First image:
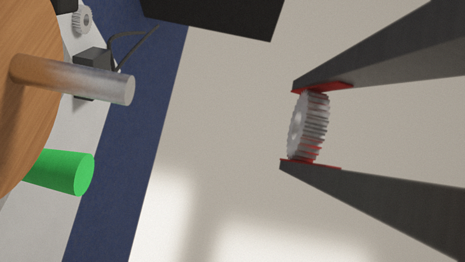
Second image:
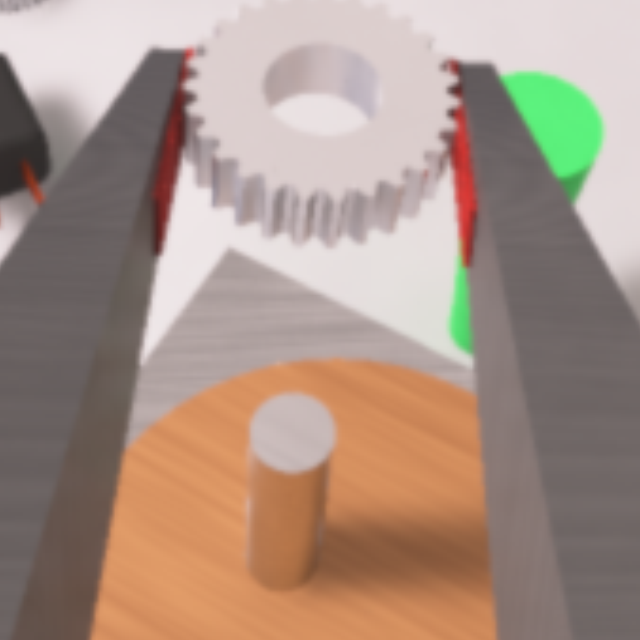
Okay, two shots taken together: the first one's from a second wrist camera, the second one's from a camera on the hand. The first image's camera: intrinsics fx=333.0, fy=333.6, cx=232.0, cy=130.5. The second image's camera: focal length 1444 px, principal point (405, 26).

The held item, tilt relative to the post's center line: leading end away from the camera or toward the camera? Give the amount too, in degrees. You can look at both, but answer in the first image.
0°

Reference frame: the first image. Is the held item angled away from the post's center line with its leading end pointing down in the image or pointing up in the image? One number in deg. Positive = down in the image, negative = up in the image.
-1
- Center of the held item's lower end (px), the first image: (296, 124)
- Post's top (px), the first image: (130, 90)
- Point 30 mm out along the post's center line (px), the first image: (198, 104)
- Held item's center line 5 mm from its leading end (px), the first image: (307, 126)
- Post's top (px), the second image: (292, 432)
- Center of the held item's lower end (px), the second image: (317, 137)
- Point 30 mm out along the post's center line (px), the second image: (300, 332)
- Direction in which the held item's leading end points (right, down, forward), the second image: [-0.12, 0.68, 0.73]
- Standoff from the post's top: 73.1 mm
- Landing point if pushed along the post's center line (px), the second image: (293, 425)
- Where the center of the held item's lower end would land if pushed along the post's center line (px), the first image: (130, 91)
